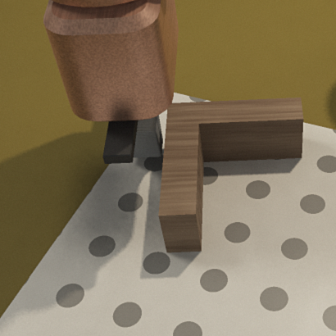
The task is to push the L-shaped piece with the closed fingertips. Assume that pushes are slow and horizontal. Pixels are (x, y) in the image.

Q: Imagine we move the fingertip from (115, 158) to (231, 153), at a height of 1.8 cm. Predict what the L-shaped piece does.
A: It slides along with almost no turn.

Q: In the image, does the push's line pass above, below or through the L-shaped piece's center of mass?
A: Through it

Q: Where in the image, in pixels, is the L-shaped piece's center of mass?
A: (212, 155)

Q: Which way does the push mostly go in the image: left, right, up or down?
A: right
